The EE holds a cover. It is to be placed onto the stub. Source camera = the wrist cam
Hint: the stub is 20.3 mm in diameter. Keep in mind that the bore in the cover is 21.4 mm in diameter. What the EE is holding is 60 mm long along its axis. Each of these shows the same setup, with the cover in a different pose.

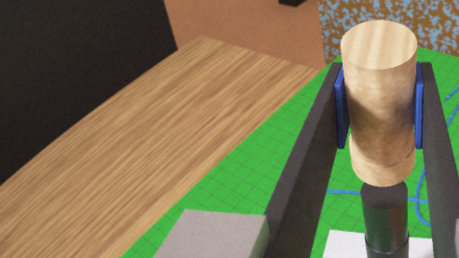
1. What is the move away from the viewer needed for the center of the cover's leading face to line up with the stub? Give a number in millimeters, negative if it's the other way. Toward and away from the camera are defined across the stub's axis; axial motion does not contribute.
0.3
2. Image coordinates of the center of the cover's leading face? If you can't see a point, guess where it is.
[383, 160]
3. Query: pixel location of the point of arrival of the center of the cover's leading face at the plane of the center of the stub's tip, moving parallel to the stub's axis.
[384, 191]
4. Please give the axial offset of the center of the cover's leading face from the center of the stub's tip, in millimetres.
19.2 mm

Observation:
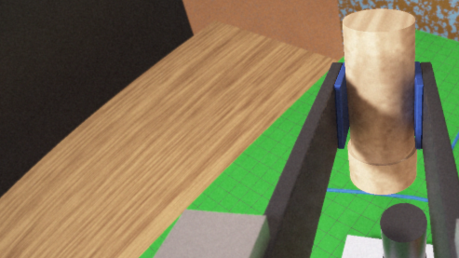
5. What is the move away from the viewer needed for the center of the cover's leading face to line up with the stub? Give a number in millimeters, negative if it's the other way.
-2.7
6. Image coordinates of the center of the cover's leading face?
[383, 173]
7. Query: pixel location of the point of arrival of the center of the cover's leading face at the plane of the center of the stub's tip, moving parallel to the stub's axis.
[387, 217]
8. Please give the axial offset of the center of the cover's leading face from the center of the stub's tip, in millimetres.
31.4 mm
